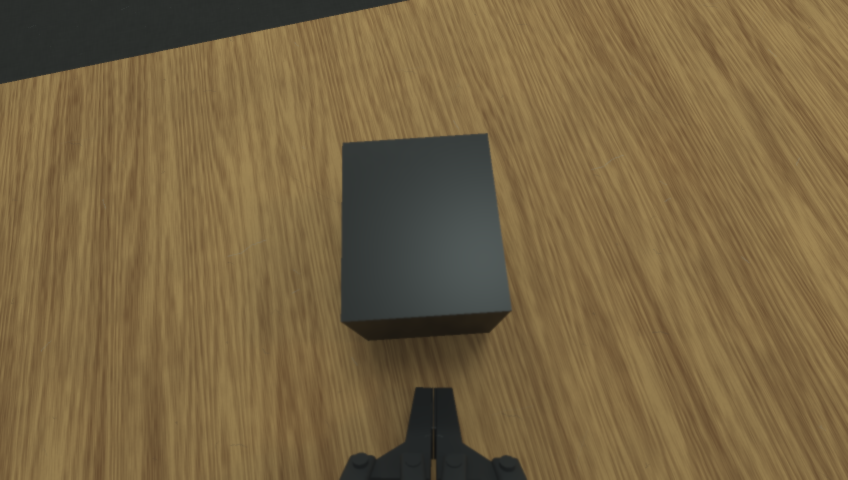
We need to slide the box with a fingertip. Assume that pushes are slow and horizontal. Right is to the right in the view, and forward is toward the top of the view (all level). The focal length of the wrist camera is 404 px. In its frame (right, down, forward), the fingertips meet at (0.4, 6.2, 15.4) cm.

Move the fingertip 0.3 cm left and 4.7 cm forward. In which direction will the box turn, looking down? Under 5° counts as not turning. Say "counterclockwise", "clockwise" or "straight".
straight

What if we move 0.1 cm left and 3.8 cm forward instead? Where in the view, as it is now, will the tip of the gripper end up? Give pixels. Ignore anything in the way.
(429, 301)

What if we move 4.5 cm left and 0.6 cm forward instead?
(319, 384)

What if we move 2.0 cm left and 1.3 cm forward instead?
(382, 365)

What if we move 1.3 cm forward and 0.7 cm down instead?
(433, 366)
